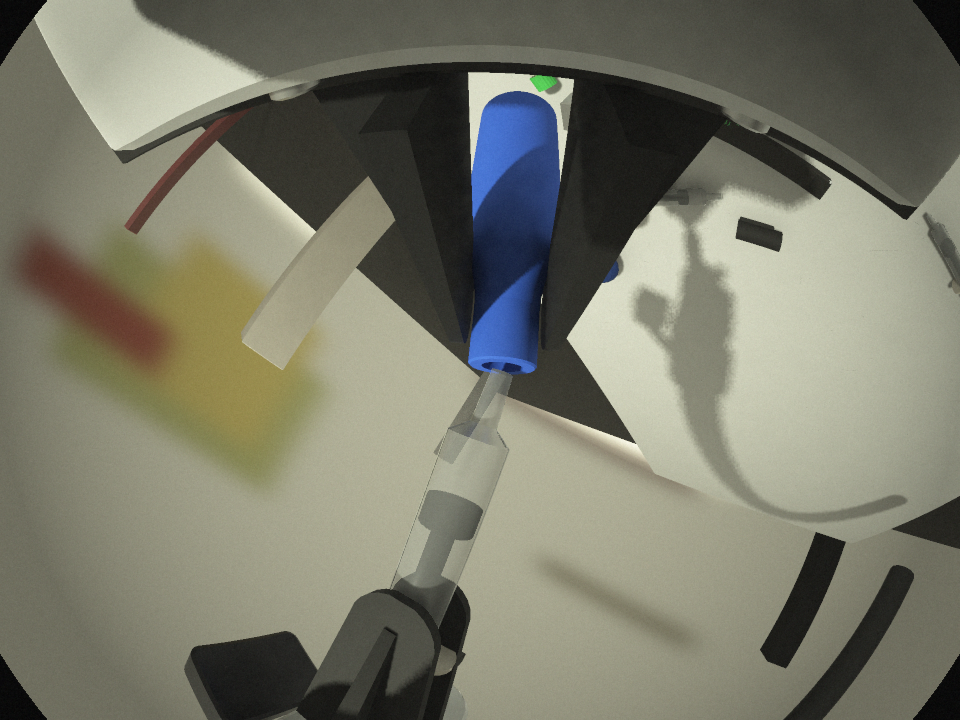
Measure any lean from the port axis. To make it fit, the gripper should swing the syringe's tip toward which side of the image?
Left
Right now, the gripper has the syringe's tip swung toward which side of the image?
Right
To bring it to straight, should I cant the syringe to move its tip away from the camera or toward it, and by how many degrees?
Tip away from the camera, 3.3°
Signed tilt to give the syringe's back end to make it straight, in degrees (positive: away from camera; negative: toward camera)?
-3.3°
